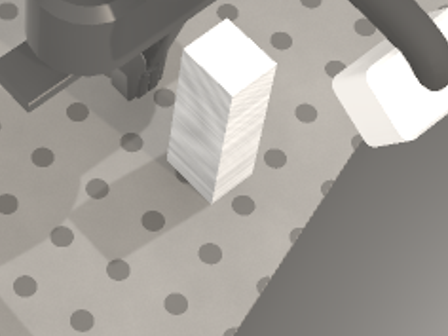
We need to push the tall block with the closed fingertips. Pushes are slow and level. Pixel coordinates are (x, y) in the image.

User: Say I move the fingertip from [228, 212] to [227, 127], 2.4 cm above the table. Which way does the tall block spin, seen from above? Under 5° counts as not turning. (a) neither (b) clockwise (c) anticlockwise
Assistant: c
